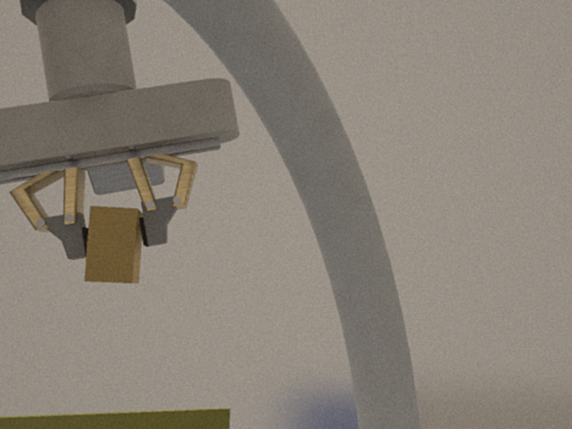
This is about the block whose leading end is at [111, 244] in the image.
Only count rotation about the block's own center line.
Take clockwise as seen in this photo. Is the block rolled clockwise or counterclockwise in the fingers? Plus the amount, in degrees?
Clockwise, 13°

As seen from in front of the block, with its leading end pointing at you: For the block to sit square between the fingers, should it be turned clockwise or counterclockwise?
Counterclockwise

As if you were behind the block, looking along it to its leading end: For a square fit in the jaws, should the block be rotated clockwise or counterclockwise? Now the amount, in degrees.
Clockwise, 13°

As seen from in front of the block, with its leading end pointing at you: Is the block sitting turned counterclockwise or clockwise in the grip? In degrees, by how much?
Clockwise, 13°

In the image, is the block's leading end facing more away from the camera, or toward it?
Toward
